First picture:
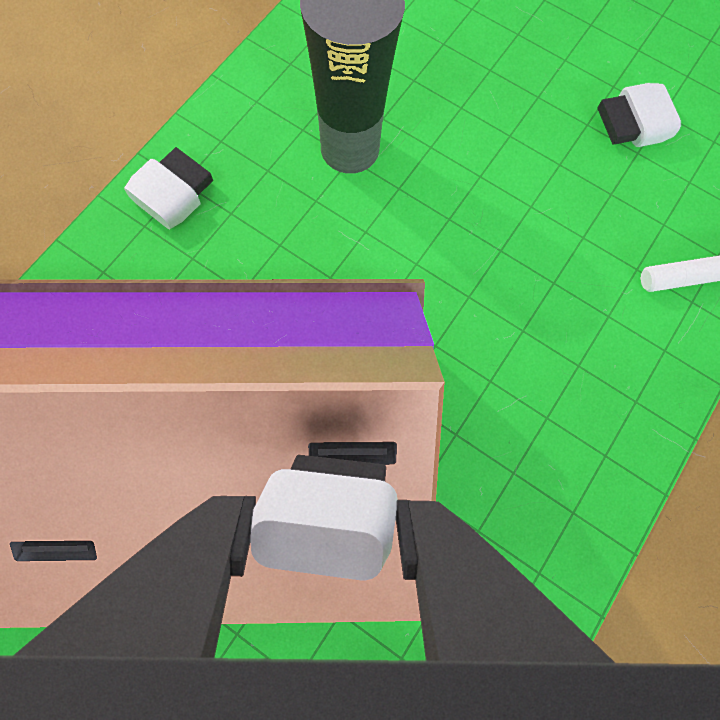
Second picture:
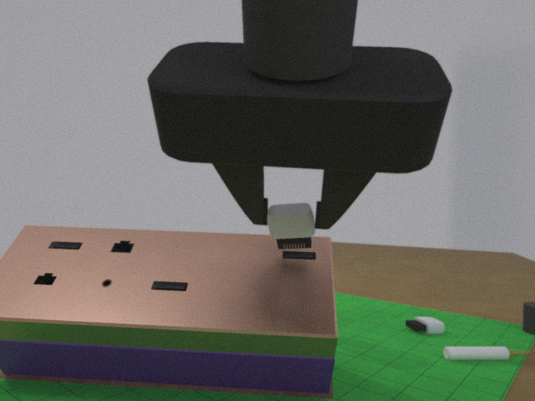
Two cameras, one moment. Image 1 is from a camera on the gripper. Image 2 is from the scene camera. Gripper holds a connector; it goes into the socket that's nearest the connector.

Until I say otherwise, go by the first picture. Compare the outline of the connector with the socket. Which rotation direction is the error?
Clockwise

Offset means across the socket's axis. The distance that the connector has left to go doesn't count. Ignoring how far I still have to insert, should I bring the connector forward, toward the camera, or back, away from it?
I should bring it back.

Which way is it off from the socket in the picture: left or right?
Left

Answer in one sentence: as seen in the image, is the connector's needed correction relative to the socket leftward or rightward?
Its needed correction is rightward.

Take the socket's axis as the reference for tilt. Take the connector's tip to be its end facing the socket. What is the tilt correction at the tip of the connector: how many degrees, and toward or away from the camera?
4° toward the camera

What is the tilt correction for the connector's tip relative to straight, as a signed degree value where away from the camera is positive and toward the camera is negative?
-4°

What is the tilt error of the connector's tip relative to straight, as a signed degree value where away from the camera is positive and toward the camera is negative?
+4°

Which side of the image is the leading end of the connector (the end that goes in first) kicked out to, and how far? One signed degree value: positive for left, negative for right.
-9°

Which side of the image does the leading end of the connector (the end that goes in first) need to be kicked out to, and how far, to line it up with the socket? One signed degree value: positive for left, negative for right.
9°

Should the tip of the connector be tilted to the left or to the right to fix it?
The tip should be tilted to the left.
